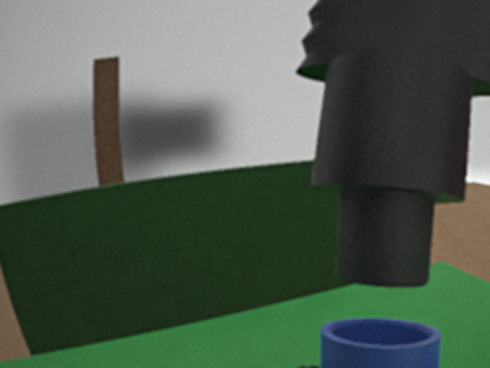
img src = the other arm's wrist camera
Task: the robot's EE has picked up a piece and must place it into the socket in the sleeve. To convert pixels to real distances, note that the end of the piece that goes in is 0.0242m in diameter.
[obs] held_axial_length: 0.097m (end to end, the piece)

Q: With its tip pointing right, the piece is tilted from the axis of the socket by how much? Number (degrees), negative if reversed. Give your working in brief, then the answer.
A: Tip at (381, 280)
50 mm back along its center line: (398, 91)
If it were straight, that would be at (394, 92)
The difference has a component of 4.3 px right
At about 3.72 px/mm, that's 4.3 / 3.72 = 1.2 mm
Its tail end leans asin(1.2 / 50) = 1° that way, so its tip points left
Answer: -1
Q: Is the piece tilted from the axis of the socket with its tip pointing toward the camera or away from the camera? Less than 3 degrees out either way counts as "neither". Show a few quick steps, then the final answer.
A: If it were straight, the piece would be seen about 83° from end-on
It's seen about 82° from end-on
Its tail end leans 83 - 82 = 1° toward the camera, so its tip points away from the camera
Answer: neither
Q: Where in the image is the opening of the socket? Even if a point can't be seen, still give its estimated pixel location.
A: (380, 330)
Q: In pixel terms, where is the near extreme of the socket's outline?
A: (380, 344)
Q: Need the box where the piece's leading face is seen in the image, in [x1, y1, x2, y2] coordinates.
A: [336, 274, 426, 288]
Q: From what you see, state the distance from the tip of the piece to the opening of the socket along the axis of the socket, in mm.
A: 12.7 mm
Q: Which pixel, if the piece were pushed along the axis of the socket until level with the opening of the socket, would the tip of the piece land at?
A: (379, 328)
